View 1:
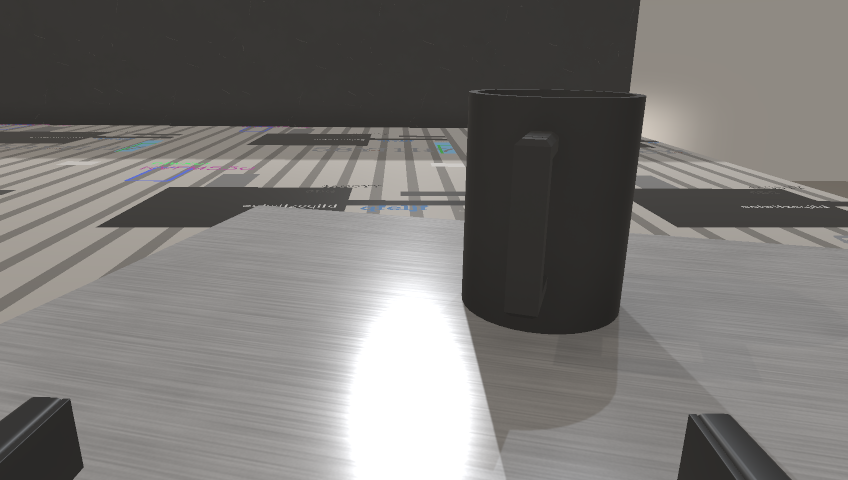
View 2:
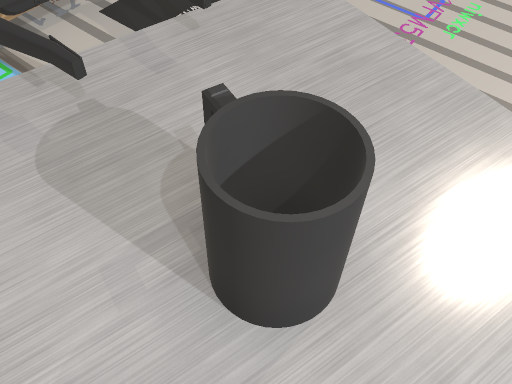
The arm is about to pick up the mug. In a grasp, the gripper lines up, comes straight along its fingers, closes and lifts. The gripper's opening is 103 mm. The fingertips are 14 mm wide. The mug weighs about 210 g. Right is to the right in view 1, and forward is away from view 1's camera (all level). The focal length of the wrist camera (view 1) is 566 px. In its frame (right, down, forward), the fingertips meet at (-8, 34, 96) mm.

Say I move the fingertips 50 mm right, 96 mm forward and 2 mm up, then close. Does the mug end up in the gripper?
No.

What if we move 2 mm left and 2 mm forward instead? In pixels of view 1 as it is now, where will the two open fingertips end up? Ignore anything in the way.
(72, 427) and (666, 442)

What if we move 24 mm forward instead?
(143, 363) and (632, 375)

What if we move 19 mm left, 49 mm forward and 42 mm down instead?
(140, 449) and (512, 459)
